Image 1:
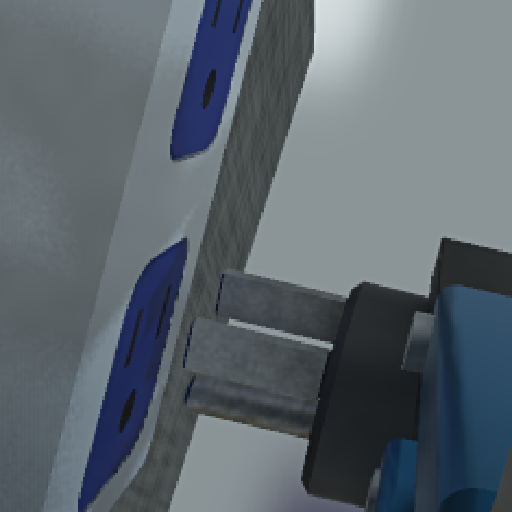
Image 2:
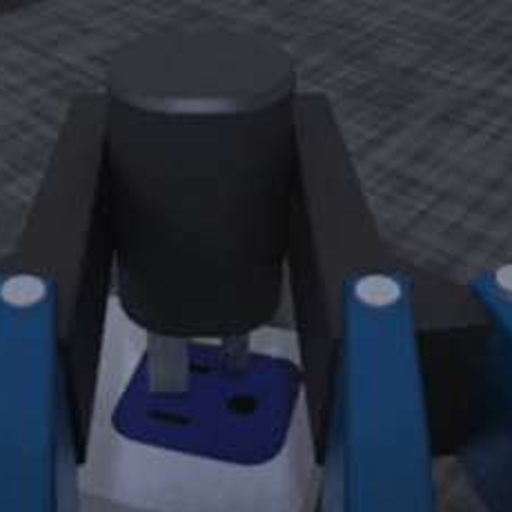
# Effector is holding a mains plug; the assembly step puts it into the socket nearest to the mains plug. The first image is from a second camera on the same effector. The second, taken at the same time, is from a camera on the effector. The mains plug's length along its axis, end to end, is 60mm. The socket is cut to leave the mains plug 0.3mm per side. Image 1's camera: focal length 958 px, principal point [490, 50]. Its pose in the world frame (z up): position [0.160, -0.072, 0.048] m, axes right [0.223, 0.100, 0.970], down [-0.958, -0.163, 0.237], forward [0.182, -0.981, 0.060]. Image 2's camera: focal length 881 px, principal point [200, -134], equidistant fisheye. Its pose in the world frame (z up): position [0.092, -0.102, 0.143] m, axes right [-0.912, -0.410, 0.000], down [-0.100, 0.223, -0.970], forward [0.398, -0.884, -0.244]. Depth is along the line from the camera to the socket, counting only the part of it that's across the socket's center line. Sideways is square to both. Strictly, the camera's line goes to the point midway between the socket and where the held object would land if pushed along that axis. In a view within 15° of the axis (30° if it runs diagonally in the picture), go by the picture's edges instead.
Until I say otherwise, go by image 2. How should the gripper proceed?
Twist the mains plug 16° clockwise, as seen from its rear end. Move the mains plug 1.7 mm to the right and 2.9 mm toward the viewer. Then guide it straight in.
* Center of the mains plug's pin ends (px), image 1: [197, 350]
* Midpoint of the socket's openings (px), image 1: [139, 364]
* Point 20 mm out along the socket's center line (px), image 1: [297, 399]
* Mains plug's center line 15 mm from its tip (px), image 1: [312, 378]
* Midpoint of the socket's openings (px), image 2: [209, 397]
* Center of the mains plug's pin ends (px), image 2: [199, 363]
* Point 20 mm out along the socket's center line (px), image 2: [210, 318]
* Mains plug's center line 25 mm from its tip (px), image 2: [200, 258]
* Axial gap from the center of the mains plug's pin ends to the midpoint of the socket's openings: 6.2 mm
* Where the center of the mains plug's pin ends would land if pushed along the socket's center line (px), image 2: [199, 386]
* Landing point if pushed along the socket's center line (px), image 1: [149, 340]
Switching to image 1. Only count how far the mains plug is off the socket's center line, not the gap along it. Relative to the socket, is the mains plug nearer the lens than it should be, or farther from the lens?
Farther
